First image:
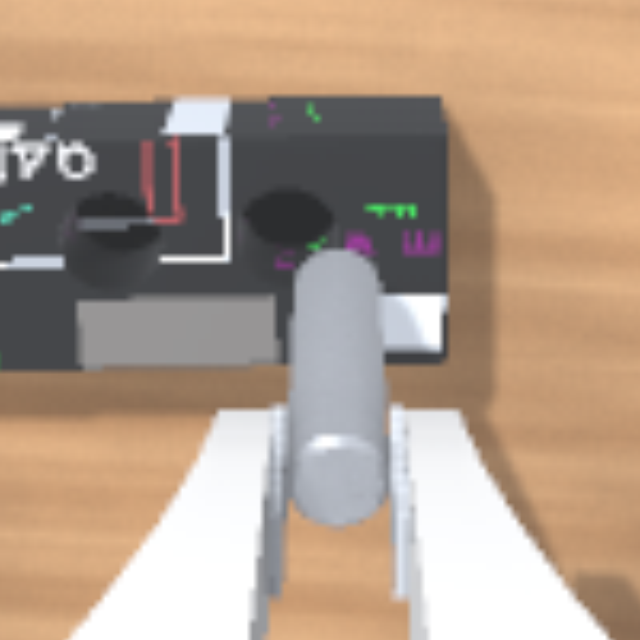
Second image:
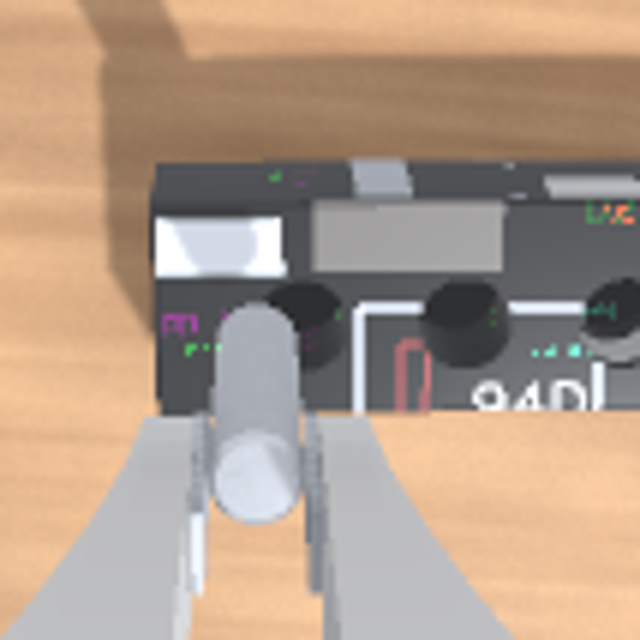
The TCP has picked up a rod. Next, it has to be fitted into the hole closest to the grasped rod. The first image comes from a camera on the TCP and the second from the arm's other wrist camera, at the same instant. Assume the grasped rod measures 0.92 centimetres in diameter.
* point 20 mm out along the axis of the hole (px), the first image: (282, 298)
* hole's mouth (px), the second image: (302, 326)
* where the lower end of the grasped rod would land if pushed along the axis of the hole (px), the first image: (336, 255)

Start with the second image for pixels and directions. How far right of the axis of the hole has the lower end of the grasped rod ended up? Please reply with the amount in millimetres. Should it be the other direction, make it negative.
-5.5
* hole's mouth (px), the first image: (287, 238)
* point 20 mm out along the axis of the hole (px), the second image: (306, 389)

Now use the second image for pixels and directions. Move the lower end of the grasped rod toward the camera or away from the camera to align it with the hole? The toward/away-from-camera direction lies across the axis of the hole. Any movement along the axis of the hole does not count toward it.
away

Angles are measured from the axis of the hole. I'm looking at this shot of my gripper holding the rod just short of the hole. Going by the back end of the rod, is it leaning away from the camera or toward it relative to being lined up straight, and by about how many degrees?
Toward the camera, 4°

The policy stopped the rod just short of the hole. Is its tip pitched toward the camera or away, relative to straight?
Its tip is pitched away from the camera.
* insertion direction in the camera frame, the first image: [0.01, -0.44, 0.90]
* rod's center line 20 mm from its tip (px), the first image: (337, 365)
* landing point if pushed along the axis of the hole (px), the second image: (256, 311)
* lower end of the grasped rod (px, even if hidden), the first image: (337, 285)
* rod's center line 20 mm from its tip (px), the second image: (256, 396)
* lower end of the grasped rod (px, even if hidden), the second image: (256, 340)
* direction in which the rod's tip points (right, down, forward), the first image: [0.00, -0.50, 0.87]

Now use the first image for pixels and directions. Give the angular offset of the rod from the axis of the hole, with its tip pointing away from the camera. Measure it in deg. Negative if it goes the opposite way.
-4

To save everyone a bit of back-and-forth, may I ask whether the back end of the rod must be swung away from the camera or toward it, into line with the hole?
Toward

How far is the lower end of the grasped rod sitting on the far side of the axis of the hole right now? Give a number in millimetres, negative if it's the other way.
+1.8

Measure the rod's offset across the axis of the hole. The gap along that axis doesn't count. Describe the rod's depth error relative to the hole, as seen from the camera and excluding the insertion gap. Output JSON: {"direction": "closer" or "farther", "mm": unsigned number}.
{"direction": "farther", "mm": 1.8}

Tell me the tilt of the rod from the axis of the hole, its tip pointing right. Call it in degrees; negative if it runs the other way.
0
